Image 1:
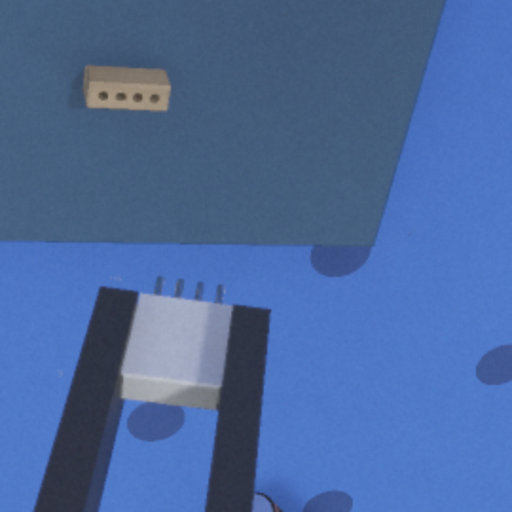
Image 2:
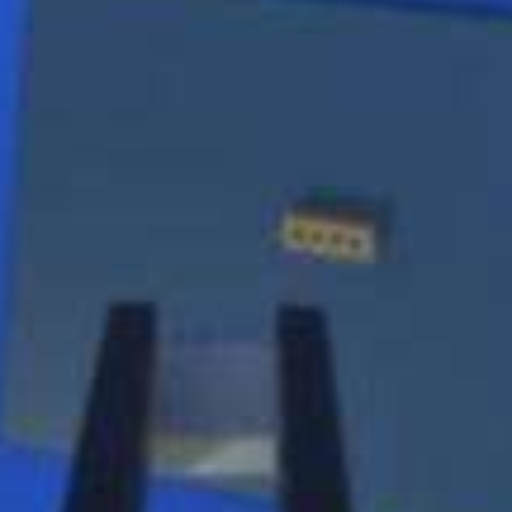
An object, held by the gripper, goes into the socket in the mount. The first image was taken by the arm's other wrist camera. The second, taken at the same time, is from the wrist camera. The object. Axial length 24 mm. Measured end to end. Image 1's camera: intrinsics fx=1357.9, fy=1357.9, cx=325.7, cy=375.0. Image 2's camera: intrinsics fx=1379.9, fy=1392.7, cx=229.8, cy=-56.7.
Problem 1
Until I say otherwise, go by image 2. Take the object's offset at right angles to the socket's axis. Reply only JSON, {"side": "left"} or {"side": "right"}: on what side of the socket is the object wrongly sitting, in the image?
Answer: {"side": "left"}
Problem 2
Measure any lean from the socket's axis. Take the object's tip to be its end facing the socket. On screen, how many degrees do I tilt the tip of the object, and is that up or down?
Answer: 8°, down
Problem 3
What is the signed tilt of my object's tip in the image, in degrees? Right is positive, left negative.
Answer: -16°
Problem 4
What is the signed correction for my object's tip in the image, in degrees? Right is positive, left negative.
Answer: 16°
